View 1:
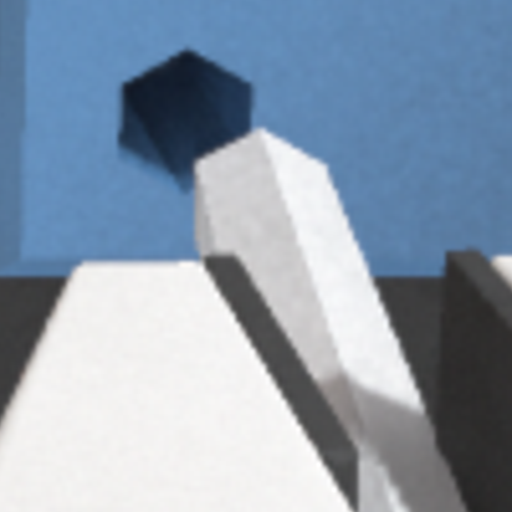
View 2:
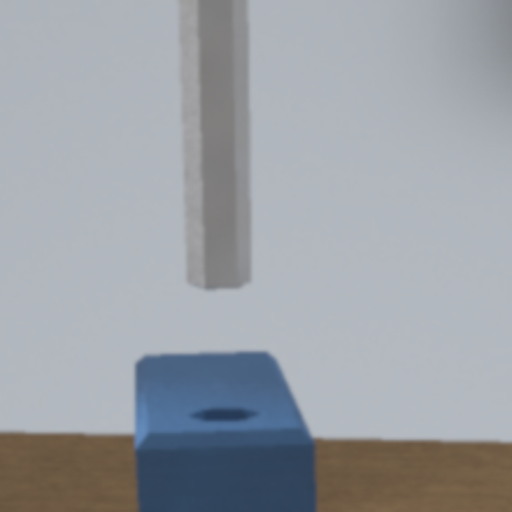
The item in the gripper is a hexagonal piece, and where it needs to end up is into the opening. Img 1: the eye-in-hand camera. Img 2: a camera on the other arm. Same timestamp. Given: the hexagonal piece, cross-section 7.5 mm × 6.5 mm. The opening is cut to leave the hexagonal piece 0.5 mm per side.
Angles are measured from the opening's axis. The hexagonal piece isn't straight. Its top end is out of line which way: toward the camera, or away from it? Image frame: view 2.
toward
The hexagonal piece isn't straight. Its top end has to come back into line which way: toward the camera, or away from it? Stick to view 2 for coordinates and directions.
away
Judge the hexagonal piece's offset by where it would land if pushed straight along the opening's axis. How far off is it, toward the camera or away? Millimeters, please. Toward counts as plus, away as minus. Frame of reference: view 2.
-1.3 mm
